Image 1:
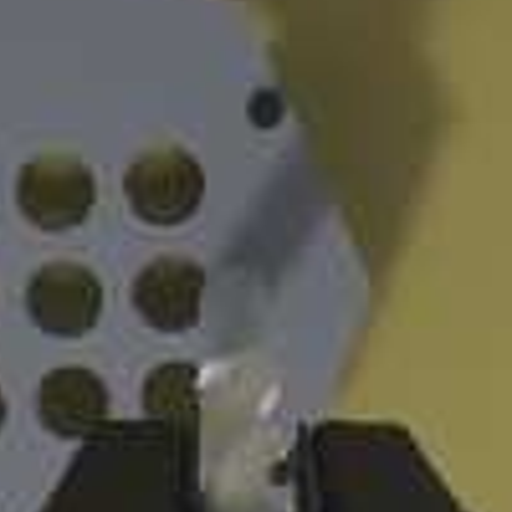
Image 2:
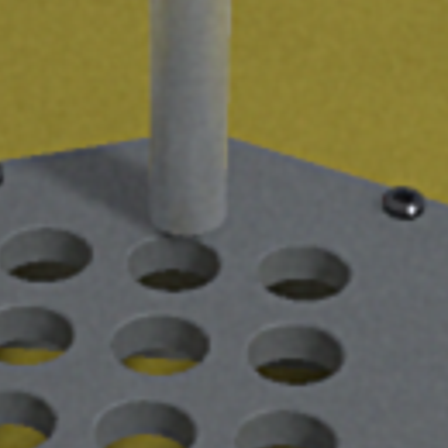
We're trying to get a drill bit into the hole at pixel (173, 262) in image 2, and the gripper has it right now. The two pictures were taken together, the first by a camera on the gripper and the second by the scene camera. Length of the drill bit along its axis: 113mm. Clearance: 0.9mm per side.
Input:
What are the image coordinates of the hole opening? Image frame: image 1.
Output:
x=172, y=293
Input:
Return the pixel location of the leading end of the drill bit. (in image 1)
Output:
x=233, y=295
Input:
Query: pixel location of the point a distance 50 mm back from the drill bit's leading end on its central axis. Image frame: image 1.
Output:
x=239, y=384
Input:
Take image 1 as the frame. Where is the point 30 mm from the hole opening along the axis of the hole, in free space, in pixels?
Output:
x=166, y=341
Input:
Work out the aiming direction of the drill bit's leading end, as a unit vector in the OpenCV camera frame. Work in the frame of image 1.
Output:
[0.00, -0.29, 0.96]
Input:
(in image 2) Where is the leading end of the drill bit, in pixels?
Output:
x=186, y=218
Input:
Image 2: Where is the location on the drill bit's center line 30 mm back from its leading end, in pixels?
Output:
x=190, y=22
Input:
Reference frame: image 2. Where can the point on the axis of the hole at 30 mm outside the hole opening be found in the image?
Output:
x=176, y=62
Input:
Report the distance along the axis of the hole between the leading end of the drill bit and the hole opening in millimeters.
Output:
0 mm
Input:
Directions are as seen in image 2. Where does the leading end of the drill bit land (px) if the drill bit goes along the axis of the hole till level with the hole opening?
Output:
x=186, y=219
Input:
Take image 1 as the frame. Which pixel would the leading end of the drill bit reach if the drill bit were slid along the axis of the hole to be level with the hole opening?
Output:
x=233, y=295
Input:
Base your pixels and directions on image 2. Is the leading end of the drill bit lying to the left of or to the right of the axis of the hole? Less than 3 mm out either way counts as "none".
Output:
none
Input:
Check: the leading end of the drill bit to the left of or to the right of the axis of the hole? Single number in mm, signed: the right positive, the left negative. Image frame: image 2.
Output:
2
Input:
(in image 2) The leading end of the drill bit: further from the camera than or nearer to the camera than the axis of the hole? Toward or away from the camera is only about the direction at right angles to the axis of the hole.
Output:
Further
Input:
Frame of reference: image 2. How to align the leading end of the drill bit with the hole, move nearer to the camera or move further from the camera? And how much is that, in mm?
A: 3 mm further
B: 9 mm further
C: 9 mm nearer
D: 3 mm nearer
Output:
C
